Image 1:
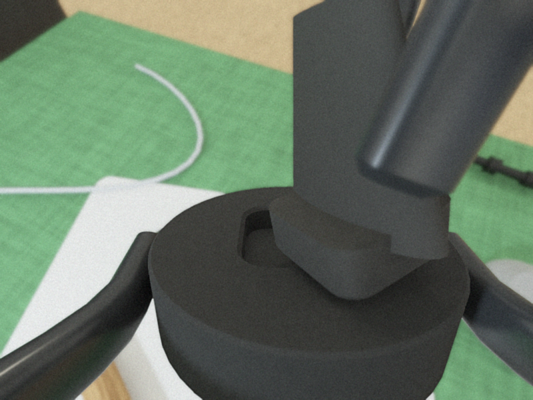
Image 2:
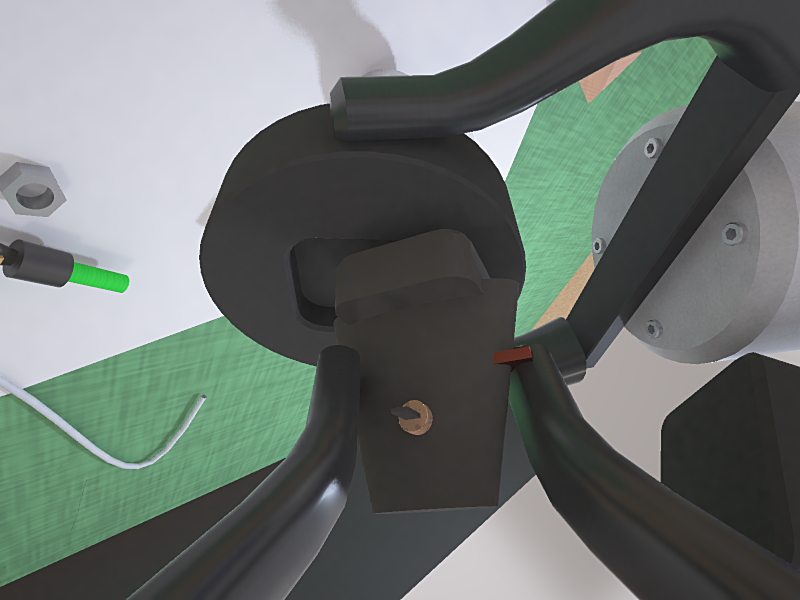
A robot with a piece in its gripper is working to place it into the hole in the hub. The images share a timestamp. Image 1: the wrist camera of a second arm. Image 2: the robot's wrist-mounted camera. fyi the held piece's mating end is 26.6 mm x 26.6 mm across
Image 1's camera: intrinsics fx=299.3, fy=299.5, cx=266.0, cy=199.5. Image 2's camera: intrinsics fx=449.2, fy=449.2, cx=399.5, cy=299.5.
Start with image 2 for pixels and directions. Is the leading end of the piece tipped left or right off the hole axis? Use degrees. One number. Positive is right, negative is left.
-1
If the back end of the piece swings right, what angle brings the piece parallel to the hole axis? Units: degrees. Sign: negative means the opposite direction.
-1
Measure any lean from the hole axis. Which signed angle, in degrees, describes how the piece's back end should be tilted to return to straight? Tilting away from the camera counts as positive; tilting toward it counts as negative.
-11°
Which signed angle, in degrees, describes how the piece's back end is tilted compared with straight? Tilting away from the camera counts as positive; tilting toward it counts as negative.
+11°
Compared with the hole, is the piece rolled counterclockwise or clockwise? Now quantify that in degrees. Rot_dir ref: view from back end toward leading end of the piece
28° counterclockwise
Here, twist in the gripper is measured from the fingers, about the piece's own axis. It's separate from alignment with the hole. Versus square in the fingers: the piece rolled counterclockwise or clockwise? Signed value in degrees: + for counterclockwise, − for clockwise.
26
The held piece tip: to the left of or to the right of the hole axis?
Right
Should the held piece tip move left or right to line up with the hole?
Left
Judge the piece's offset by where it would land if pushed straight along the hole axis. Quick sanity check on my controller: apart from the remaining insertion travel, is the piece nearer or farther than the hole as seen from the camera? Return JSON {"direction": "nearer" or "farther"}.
{"direction": "nearer"}
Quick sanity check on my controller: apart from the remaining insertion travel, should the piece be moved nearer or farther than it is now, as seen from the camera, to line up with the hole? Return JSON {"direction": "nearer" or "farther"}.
{"direction": "farther"}
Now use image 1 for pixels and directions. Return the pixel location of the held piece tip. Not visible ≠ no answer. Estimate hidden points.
(354, 244)
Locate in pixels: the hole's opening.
(303, 230)
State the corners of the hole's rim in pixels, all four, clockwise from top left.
(246, 206), (346, 207), (384, 264), (239, 264)
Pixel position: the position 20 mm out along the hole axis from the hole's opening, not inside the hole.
(307, 150)
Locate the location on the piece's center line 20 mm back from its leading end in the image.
(346, 151)
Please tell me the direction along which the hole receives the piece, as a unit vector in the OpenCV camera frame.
[-0.01, 0.93, 0.37]
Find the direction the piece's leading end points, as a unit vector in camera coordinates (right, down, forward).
[0.19, 0.90, 0.39]
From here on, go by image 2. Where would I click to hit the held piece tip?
(418, 275)
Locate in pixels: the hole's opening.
(360, 291)
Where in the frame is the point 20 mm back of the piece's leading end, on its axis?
(424, 369)
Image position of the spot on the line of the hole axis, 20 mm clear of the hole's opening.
(356, 370)
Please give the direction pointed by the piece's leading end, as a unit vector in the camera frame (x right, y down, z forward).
[-0.03, -0.88, 0.47]
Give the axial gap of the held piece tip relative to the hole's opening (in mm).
3
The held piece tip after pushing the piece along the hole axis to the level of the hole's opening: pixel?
(417, 264)
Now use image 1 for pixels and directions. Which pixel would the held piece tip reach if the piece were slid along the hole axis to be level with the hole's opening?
(353, 257)
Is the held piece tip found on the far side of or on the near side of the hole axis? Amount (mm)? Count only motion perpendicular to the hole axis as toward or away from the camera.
9 mm to the near side
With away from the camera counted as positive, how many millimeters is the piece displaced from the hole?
-9 mm
